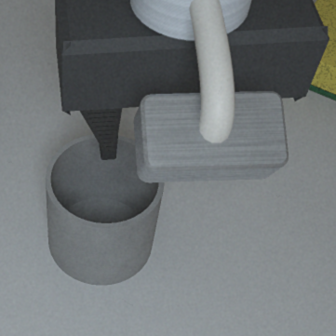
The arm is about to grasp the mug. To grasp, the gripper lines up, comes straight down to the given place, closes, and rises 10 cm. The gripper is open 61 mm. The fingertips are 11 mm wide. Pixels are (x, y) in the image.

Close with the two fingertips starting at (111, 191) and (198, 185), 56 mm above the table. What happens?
It's held firmly, and lifts cleanly.
